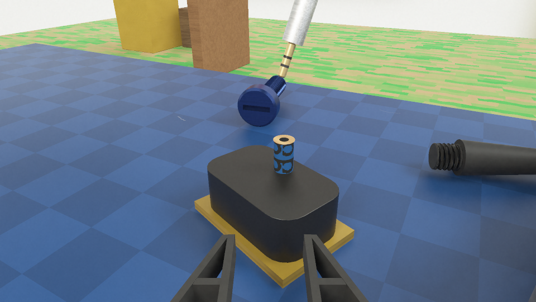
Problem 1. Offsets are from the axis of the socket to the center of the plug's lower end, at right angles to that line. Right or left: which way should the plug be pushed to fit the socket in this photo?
It should be pushed to the right.
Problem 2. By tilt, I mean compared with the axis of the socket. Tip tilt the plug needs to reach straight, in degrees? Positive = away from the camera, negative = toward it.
+11°
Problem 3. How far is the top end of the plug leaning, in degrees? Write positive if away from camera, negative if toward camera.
+11°
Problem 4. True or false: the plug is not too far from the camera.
False
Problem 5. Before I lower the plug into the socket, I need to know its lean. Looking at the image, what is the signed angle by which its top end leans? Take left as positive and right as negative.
-18°
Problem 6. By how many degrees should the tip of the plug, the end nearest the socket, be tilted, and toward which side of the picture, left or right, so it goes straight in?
18° to the right
